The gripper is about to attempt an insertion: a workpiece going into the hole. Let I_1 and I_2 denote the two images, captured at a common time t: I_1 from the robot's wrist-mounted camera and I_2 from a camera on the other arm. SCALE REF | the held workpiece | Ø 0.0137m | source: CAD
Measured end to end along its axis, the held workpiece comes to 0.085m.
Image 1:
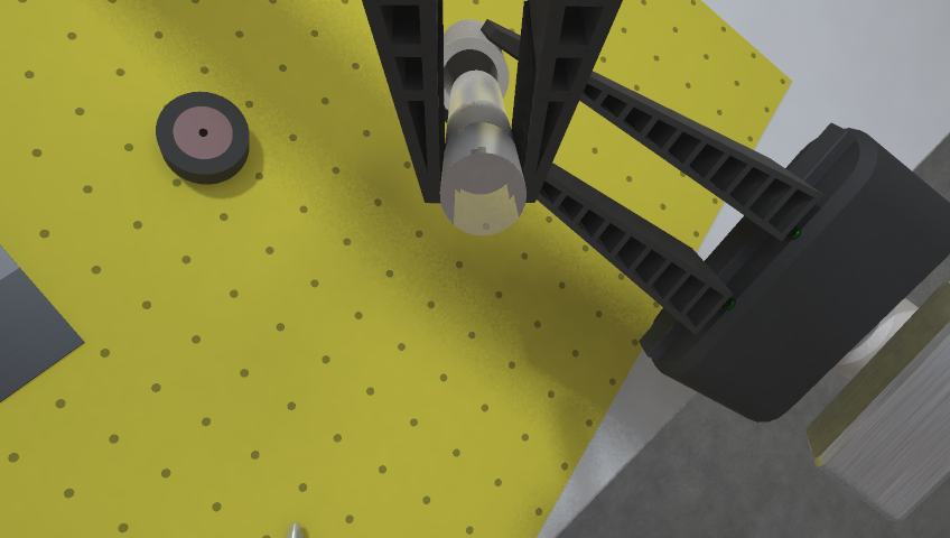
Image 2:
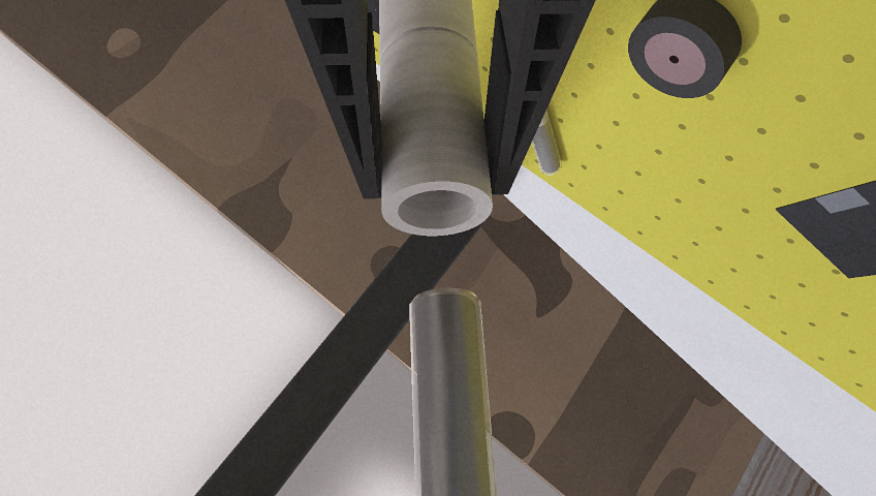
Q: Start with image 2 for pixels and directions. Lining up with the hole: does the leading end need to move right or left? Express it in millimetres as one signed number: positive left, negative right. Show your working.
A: Leading end at [444, 300], hole at [437, 210]
Gap along the axis ≈ 20.7 mm
Pushed straight in, it lands at [439, 206]
Its miss has a component of 2.1 px right
Scale that way ≈ 4.8 px/mm
Offset = 2.1 / 4.8 = 0.4 mm
=> 0.4

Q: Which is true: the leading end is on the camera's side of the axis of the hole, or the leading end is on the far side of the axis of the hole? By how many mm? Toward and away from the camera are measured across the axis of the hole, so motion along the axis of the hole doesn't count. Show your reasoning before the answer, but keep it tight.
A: Leading end at [444, 300], hole at [437, 210]
Gap along the axis ≈ 20.7 mm
Pushed straight in, it lands at [439, 206]
Its miss has a component of 4.3 px towards the camera
Scale that way ≈ 2.36 px/mm
Offset = 4.3 / 2.36 = 1.8 mm
=> 1.8 mm to the camera's side
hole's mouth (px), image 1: [470, 78]
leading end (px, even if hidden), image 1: [475, 95]
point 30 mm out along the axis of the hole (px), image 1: [471, 97]
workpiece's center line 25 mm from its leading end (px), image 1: [477, 115]
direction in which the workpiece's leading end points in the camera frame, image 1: [-0.01, -0.42, 0.91]
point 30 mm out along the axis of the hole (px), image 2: [445, 349]
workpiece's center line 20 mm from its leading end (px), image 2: [450, 404]
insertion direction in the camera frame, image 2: [-0.05, -0.90, 0.44]
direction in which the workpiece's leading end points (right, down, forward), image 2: [-0.05, -0.90, 0.44]
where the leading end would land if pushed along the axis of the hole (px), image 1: [474, 82]
